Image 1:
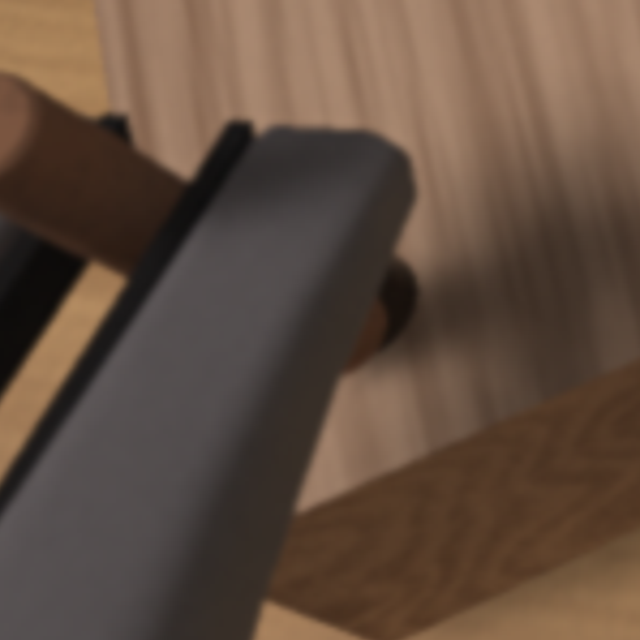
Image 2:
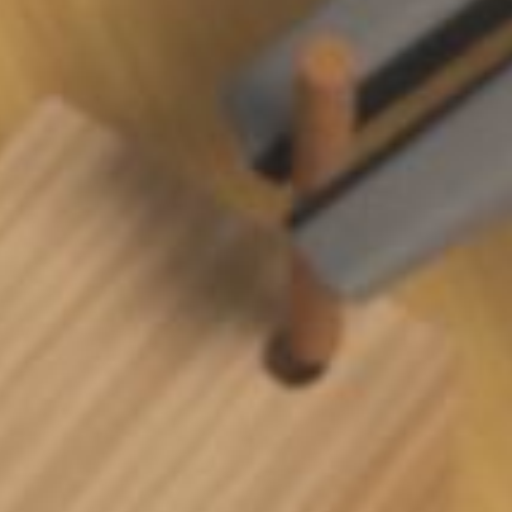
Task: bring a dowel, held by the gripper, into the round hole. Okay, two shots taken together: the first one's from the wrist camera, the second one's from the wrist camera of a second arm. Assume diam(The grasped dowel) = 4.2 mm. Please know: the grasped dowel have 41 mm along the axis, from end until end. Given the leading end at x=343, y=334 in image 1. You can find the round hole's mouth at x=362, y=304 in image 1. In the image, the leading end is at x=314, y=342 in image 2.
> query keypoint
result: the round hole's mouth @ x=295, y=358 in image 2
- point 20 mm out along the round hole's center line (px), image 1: x=220, y=200
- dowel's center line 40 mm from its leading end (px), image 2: x=326, y=62
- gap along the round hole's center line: 1 mm
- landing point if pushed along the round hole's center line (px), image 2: x=314, y=349
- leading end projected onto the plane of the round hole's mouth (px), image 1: x=351, y=339

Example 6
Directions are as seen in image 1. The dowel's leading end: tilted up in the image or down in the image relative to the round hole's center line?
up

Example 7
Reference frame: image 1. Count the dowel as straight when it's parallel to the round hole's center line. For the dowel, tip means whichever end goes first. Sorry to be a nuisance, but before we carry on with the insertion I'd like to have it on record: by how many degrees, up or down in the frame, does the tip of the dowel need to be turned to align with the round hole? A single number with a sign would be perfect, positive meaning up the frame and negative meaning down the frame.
-2°

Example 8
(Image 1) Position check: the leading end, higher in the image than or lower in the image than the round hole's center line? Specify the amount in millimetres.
lower, 2 mm

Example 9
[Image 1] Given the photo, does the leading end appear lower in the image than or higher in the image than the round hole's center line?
lower
